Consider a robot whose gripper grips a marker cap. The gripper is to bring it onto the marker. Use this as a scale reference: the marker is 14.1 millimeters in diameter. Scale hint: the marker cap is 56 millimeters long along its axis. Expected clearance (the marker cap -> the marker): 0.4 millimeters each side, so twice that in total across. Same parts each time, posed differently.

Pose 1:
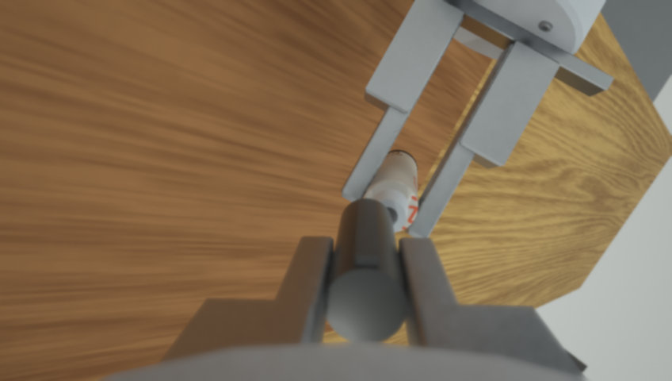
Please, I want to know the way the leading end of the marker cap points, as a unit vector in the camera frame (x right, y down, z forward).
[0.07, -0.24, 0.97]
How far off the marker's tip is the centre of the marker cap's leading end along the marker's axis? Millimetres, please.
1 mm

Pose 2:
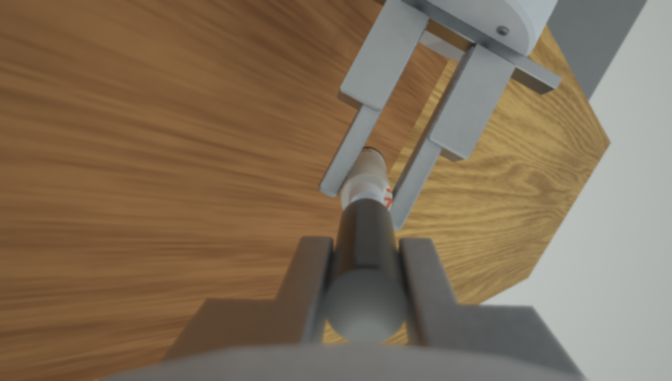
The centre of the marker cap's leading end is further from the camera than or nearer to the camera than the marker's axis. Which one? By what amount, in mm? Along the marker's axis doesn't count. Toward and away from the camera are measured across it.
0 mm
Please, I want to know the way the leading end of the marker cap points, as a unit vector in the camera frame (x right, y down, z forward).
[0.07, -0.24, 0.97]
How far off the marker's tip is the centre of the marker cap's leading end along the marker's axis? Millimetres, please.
10 mm

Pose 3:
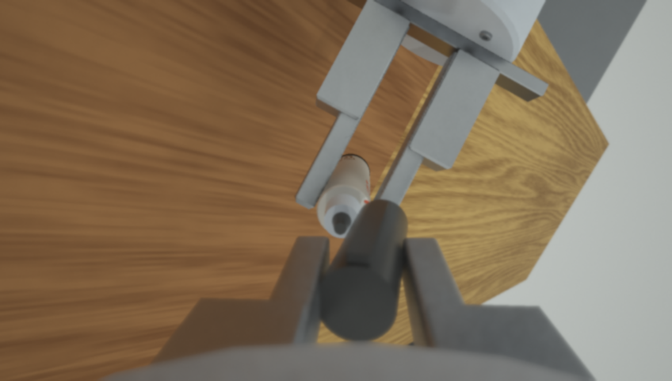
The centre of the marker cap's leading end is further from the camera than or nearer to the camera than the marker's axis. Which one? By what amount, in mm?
3 mm nearer
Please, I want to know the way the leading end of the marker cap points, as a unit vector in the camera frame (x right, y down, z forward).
[0.20, -0.22, 0.95]
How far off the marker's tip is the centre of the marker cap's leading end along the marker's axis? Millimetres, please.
1 mm

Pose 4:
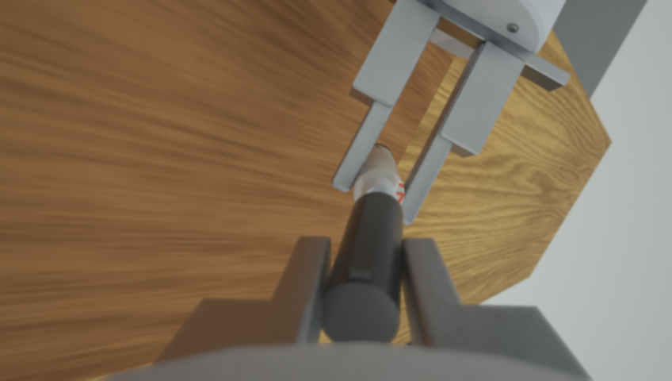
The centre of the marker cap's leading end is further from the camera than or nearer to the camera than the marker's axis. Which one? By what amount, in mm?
1 mm nearer
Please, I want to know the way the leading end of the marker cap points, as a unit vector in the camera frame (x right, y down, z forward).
[0.16, -0.33, 0.93]
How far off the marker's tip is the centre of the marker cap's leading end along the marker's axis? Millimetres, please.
14 mm

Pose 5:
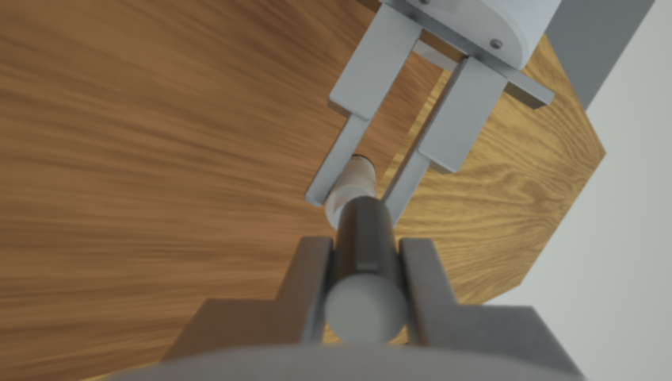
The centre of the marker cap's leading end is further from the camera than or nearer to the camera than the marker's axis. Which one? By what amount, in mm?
5 mm nearer
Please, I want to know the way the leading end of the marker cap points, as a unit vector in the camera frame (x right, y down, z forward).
[0.06, -0.27, 0.96]
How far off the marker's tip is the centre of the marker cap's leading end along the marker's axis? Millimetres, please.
5 mm

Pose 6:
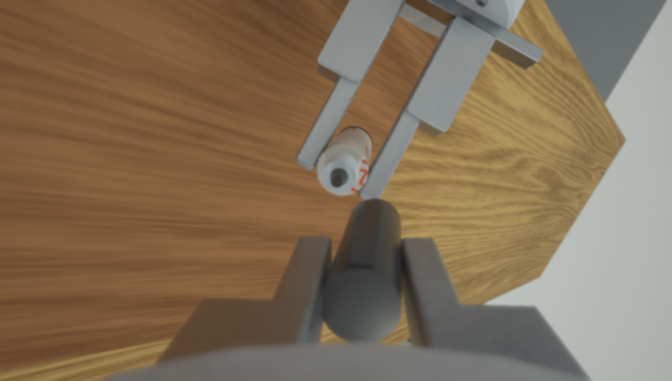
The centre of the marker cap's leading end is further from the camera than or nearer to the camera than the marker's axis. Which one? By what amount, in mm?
8 mm further
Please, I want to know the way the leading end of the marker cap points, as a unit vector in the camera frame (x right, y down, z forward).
[0.14, -0.24, 0.96]
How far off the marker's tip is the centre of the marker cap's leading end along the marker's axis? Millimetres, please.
Can't tell exactly from nearly end-on: about 0 to 16 mm. A look from the side would settle it.
